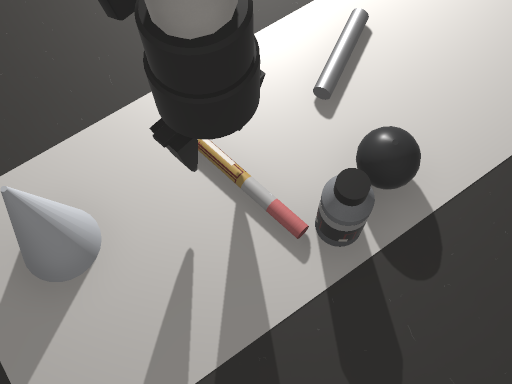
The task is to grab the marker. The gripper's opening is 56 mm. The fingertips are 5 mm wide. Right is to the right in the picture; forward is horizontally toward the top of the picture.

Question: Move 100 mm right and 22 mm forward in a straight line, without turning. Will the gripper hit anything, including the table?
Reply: No.
